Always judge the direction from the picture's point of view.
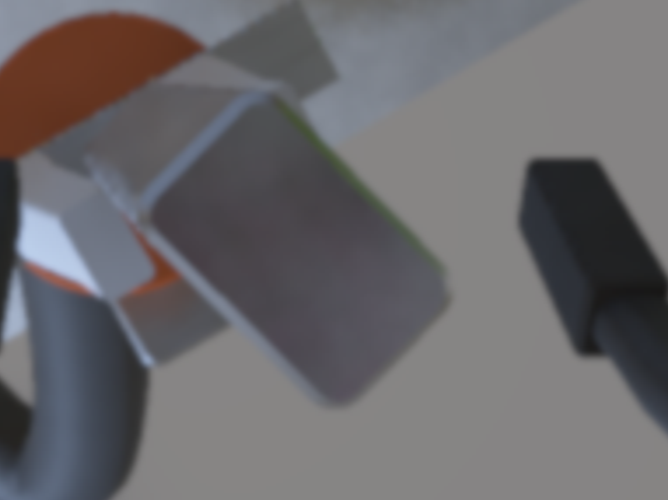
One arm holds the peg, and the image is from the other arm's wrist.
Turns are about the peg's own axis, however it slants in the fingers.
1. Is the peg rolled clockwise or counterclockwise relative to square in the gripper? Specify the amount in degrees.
Counterclockwise, 15 deg
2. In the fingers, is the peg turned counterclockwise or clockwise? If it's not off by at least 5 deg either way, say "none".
Counterclockwise
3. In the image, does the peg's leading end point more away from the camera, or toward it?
Toward
